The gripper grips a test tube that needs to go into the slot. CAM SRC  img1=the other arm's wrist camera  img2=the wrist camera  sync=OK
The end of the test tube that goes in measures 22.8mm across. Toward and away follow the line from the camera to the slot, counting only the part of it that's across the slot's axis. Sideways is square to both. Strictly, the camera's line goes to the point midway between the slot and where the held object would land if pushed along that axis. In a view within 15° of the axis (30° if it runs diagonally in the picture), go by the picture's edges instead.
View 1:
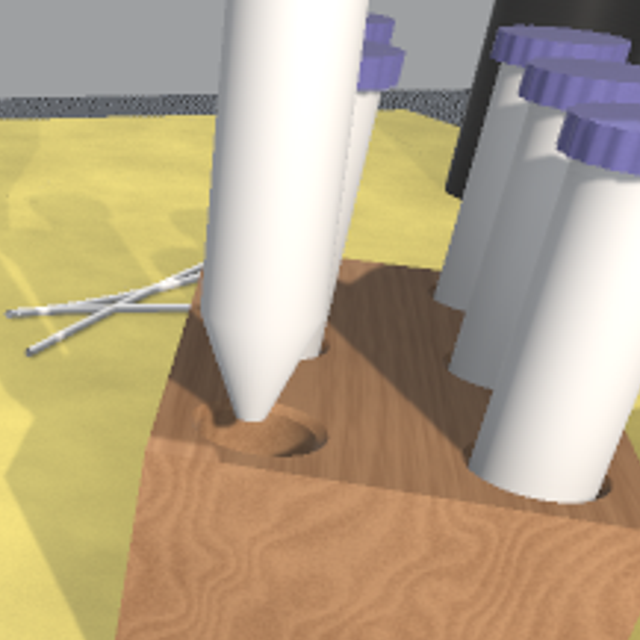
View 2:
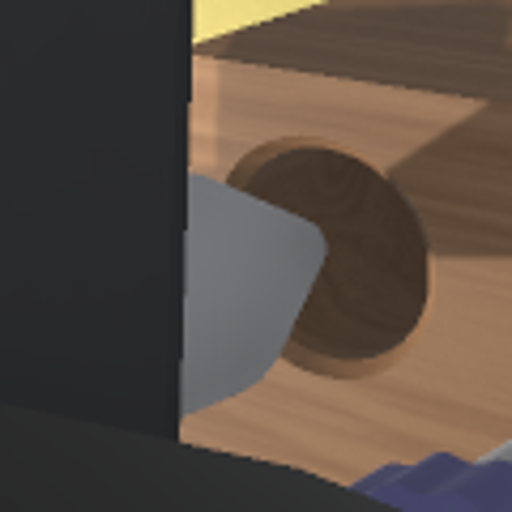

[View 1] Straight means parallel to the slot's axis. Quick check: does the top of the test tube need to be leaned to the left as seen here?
No.
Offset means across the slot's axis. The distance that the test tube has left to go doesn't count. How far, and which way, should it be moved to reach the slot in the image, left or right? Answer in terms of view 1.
1.9 mm right
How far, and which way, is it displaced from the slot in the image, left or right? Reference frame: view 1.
1.9 mm left
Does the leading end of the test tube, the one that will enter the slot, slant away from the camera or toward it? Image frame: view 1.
toward
